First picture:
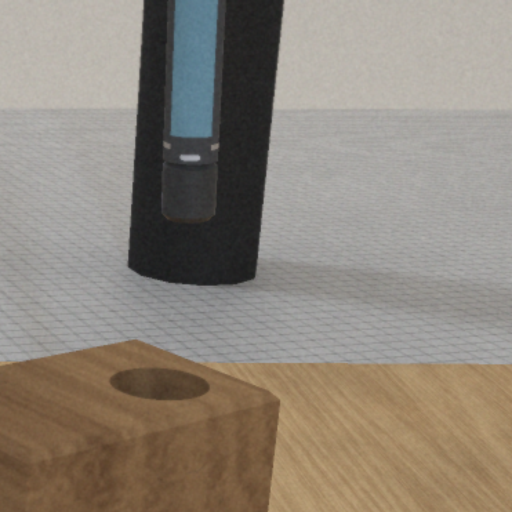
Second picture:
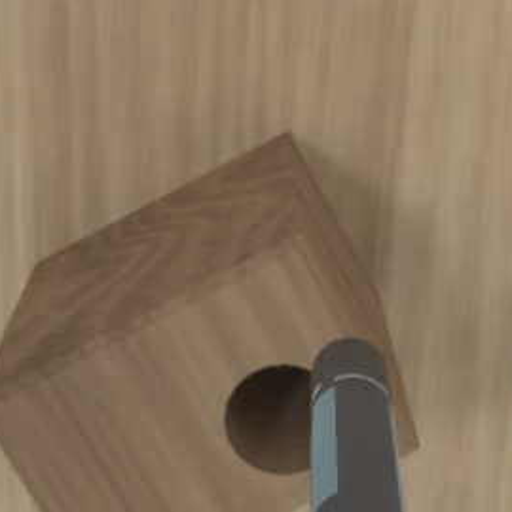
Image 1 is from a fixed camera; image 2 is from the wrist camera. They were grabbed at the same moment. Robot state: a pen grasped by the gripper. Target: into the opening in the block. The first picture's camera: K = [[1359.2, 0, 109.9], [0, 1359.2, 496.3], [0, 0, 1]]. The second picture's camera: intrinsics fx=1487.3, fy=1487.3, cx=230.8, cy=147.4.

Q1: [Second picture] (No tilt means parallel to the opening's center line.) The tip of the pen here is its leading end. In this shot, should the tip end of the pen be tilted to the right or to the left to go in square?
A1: It should be tilted to the left.
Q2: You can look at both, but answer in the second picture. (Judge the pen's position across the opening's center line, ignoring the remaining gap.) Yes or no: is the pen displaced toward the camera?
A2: Yes
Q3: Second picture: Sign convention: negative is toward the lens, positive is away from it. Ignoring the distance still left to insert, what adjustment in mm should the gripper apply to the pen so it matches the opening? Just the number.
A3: 16.0
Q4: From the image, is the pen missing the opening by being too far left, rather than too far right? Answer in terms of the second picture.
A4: No
